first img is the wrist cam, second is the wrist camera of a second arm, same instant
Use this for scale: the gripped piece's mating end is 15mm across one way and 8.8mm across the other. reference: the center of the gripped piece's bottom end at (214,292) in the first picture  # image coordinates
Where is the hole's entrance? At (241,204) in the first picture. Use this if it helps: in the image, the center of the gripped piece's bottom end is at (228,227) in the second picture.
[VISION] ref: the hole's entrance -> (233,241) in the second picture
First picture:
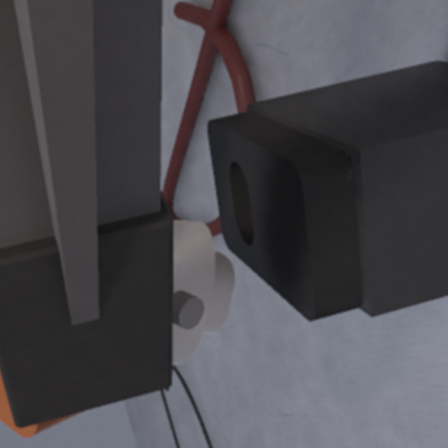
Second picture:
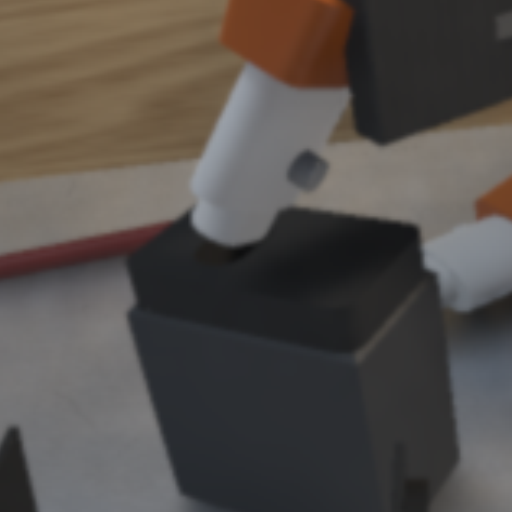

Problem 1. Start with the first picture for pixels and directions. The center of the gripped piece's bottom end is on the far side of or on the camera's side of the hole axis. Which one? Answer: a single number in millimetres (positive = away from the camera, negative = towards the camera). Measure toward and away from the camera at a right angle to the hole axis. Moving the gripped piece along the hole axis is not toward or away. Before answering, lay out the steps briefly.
The first picture: tip at (214,292), hole at (241,204)
The second picture: tip at (228,227), hole at (233,241)
Let g be the gap along the axis, d the offset away from the first picture's camera, and s the offset downward in the first picture
s ≈ 14.4 mm
In the first picture it looks 8.4 mm out along the axis: 0.96 g + 0.3 d - 0.01 s = 8.4
In the second picture it looks -0.4 mm across the axis (right is positive): -0.95 d - 0.32 s = -0.4
Solving: g = 10.3 mm, d = -4.4 mm
Answer: -4.4

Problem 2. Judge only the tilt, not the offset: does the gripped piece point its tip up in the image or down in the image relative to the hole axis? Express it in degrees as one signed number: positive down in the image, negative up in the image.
+10

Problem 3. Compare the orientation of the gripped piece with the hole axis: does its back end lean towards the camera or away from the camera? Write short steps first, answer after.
If it were straight, the gripped piece would be seen about 76° from end-on
It's seen about 43° from end-on
Its back end leans 76 - 43 = 33° towards the camera, so its tip points away from the camera
Answer: Towards

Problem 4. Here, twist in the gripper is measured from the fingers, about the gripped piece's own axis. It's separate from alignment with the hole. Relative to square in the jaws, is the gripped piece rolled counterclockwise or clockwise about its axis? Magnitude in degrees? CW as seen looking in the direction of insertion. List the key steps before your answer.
Across its tip, its midline runs from (206,329) to (222,254)
Square in the fingers, that would run from (194,317) to (235,265)
So it's rolled about 31° counterclockwise
Answer: Counterclockwise, 31°

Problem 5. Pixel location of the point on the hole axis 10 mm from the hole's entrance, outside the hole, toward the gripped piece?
(190,216)

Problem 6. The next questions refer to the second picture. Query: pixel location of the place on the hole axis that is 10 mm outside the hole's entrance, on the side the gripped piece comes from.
(222,188)

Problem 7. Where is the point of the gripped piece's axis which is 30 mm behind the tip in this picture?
(312,54)

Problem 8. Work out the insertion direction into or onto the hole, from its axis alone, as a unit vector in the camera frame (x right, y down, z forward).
[0.11, 0.88, 0.46]

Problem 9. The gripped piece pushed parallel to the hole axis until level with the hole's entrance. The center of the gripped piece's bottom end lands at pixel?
(240,284)

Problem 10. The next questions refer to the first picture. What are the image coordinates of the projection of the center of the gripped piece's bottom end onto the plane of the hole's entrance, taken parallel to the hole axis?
(267,278)
